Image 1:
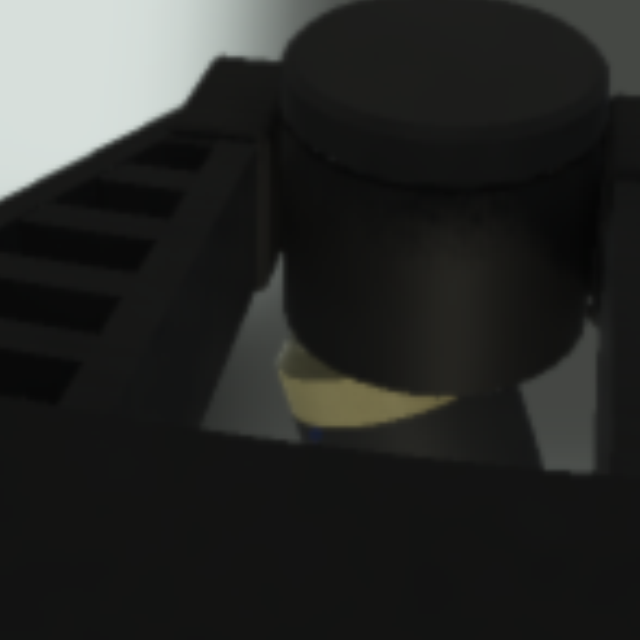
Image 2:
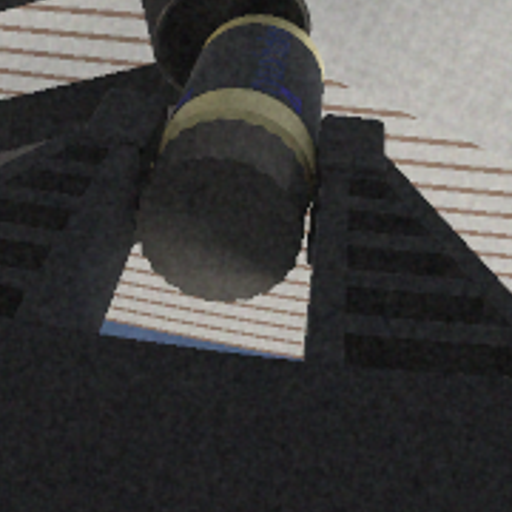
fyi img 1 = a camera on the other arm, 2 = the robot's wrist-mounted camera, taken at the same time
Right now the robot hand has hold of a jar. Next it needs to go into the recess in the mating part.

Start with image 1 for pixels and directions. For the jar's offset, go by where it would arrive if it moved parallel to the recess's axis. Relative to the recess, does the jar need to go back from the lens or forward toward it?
Forward toward the lens, 4 mm.

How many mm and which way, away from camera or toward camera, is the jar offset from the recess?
4 mm away from the camera.

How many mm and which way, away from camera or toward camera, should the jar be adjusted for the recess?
4 mm toward the camera.

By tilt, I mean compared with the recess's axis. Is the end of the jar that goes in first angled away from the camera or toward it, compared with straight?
away

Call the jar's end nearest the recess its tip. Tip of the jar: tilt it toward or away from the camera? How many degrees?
Toward, 16.9°

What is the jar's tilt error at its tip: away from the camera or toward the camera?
The tip is off by 16.9° away from the camera.

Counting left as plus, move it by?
-5 mm

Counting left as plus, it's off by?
5 mm

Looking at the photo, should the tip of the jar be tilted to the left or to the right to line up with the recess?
To the right.

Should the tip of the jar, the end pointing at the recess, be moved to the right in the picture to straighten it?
Yes

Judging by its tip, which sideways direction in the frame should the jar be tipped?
Right
